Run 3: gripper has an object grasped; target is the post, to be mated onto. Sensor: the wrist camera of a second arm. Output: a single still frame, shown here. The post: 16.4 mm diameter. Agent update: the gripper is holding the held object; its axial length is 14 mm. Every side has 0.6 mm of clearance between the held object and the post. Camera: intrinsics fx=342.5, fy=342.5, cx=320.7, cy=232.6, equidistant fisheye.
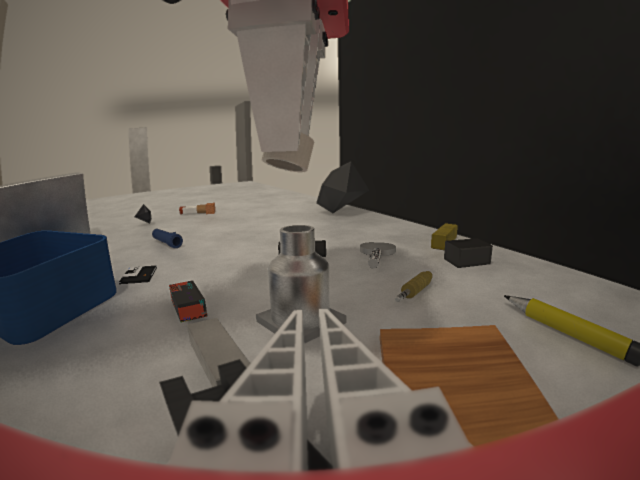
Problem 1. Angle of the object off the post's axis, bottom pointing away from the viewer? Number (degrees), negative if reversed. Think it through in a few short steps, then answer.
If it were straight, the object would be seen about 87° from end-on
It's seen about 102° from end-on
Its rear end leans 102 - 87 = 15° away from the viewer, so its bottom points toward the viewer
So: -15

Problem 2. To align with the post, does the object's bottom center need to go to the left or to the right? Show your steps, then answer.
Bottom at [284, 165], post at [297, 228]
Gap along the axis ≈ 29.6 mm
Pushed straight on, it lands at [286, 228]
Its miss has a component of 10.4 px to the left
Scale that way ≈ 2.13 px/mm
Offset = 10.4 / 2.13 = 4.9 mm
So: right

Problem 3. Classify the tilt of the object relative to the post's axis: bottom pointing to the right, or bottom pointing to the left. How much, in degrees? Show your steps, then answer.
Bottom at [284, 165]
10 mm back along its center line: [289, 144]
If it were straight, that would be at [283, 143]
The difference has a component of 5.9 px to the right
At about 2.2 px/mm, that's 5.9 / 2.2 = 2.7 mm
Its rear end leans asin(2.7 / 10) = 16° that way, so its bottom points to the left
So: 16 deg left

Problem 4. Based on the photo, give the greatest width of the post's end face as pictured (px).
35

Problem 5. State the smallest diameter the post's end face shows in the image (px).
8

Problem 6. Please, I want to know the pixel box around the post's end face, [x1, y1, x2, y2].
[279, 224, 314, 232]

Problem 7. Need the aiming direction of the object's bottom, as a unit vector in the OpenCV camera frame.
[-0.23, 0.97, -0.04]

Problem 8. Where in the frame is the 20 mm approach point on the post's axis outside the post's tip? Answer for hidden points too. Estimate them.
[295, 185]

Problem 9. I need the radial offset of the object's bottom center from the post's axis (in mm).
4.9
